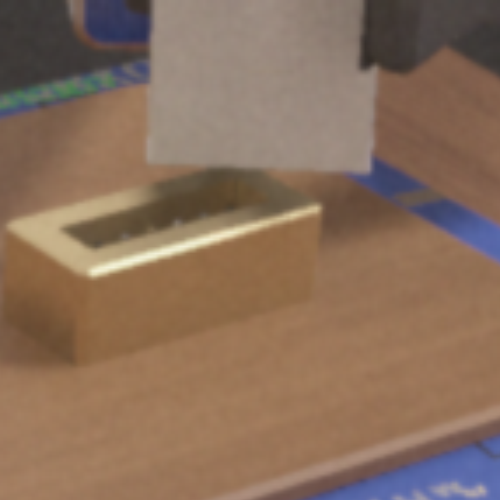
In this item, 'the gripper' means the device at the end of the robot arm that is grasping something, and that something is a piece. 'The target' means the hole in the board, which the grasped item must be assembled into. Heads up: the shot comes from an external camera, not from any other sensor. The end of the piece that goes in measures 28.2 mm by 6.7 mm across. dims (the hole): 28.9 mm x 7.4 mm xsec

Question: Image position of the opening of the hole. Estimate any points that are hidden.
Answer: (165, 213)

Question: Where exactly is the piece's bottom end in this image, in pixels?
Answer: (258, 160)

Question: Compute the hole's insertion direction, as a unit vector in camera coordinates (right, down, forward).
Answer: [-0.05, 0.80, 0.60]

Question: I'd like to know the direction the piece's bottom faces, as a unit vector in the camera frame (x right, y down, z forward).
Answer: [-0.01, 0.83, 0.56]

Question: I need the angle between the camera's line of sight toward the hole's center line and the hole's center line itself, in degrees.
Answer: 65°

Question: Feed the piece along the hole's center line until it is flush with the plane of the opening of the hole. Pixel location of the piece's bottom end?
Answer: (256, 181)

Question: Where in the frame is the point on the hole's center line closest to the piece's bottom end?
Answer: (167, 192)

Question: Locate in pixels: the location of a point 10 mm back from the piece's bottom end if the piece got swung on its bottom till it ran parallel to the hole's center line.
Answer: (265, 85)

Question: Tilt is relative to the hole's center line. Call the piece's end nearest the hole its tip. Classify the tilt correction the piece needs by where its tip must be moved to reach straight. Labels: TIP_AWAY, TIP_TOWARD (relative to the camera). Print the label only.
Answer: TIP_AWAY

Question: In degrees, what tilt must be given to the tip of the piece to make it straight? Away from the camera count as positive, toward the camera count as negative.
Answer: +2°

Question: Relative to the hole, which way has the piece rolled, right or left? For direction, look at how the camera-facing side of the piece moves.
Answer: left

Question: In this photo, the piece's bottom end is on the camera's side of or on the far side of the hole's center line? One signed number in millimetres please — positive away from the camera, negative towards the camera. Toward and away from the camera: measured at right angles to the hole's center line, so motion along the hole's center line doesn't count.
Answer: +12

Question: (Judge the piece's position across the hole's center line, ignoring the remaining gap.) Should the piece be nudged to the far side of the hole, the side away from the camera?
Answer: No

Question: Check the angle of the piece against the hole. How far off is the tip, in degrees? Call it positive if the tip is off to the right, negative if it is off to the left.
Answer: +2°

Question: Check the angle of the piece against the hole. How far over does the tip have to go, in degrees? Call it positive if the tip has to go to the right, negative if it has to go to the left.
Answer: -2°

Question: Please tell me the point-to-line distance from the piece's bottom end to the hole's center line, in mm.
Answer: 16 mm

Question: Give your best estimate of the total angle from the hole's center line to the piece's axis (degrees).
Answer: 3°
